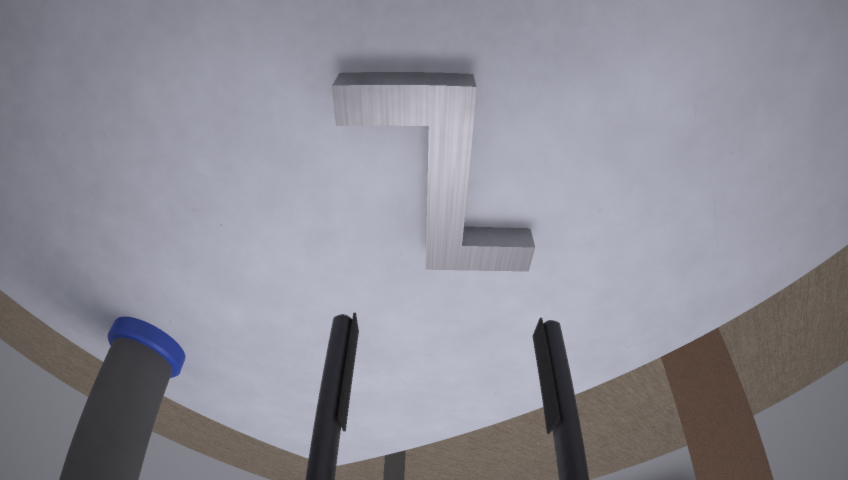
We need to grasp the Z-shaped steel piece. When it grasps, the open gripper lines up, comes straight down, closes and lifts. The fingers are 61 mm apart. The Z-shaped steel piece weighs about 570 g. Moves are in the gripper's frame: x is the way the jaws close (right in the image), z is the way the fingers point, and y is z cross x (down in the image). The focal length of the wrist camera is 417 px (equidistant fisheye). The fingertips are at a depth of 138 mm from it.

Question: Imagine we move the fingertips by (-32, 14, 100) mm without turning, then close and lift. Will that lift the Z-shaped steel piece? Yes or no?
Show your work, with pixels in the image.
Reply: Open fingertips: (326, 183) and (439, 186)
Their height above the table: 10 mm
Way in: a finger hits the Z-shaped steel piece at (440, 202).
Answer: No

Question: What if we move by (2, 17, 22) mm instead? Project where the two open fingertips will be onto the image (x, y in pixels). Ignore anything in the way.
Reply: (372, 304) and (522, 308)

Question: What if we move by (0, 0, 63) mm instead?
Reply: (376, 206) and (512, 211)
